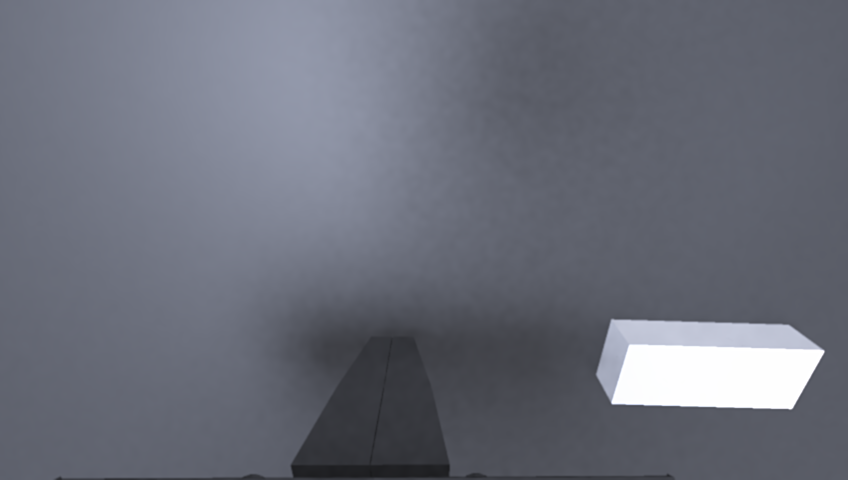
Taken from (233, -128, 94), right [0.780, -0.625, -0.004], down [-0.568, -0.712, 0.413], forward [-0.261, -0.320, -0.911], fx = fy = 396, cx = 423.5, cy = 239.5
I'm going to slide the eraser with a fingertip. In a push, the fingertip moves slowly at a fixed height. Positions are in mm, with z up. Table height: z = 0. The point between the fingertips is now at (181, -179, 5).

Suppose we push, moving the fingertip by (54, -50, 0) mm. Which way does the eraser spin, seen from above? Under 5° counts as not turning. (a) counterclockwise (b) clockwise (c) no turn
c

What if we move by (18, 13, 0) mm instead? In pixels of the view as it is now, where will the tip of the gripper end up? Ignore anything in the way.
(412, 275)

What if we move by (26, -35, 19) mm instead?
(558, 431)
